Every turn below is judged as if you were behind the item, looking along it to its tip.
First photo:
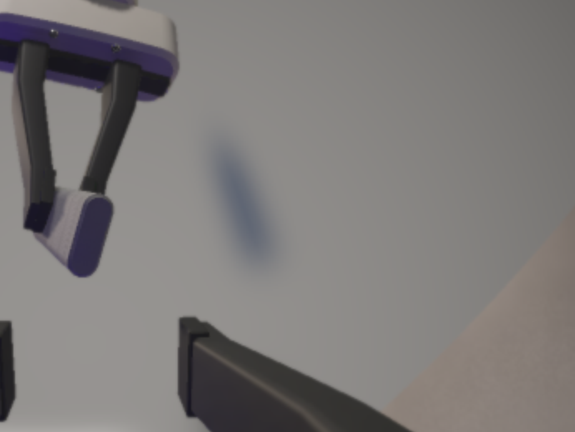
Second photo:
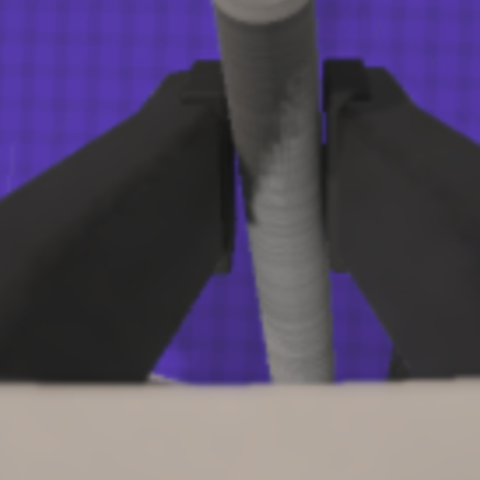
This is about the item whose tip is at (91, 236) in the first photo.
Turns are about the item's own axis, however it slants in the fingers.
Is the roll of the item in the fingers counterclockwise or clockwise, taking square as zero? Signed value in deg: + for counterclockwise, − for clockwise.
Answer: 4
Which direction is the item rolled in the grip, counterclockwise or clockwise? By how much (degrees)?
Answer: counterclockwise, 4°
